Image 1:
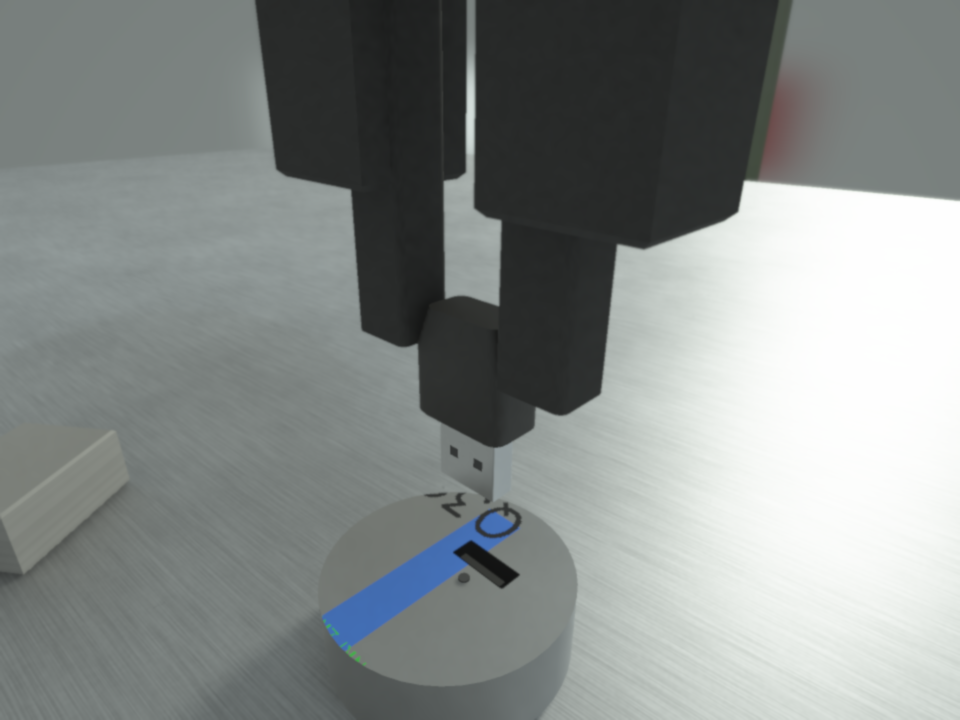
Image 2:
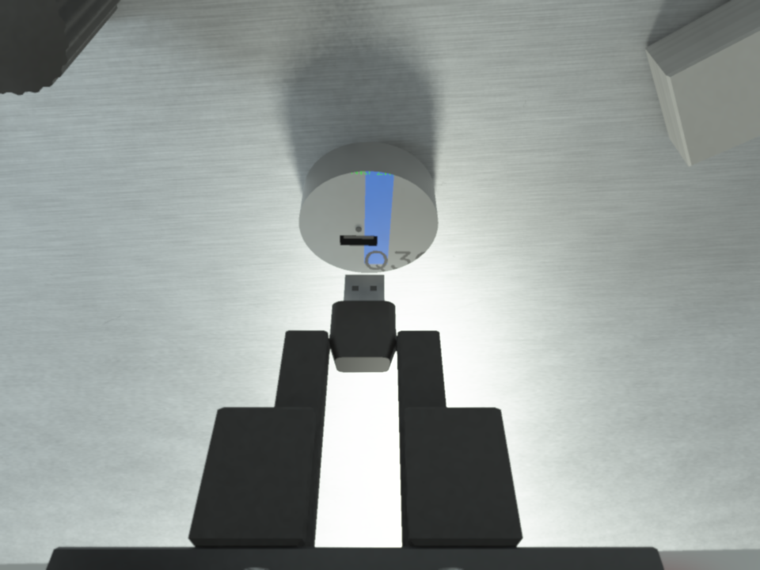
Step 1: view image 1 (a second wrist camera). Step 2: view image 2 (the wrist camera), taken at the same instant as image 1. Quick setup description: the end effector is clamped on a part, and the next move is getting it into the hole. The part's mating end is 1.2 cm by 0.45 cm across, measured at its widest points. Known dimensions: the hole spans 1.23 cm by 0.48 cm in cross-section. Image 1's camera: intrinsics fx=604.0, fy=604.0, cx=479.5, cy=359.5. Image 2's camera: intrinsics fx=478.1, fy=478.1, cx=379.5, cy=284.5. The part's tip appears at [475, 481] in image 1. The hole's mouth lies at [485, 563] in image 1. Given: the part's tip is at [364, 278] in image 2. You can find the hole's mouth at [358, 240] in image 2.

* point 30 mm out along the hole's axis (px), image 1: [487, 413]
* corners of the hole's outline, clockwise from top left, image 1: [451, 552], [471, 539], [521, 574], [501, 589]
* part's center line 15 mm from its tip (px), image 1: [475, 401]
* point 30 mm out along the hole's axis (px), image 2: [356, 315]
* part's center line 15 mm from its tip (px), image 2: [363, 318]
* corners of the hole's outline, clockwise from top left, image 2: [339, 234], [377, 235], [377, 246], [339, 245]
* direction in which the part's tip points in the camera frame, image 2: [0.00, -0.77, 0.63]
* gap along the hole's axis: 16 mm
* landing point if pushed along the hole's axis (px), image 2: [365, 239]
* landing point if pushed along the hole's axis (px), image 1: [474, 558]

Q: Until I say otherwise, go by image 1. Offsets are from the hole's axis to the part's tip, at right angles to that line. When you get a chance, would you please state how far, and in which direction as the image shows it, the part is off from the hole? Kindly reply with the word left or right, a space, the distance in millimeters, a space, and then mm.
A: left 2 mm

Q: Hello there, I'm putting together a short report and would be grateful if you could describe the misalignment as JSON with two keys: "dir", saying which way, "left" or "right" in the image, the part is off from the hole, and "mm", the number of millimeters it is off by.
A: {"dir": "left", "mm": 2}

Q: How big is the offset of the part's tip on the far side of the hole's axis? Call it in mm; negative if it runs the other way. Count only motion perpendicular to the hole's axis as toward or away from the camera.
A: 1

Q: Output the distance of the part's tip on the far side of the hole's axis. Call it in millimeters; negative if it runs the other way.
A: 1
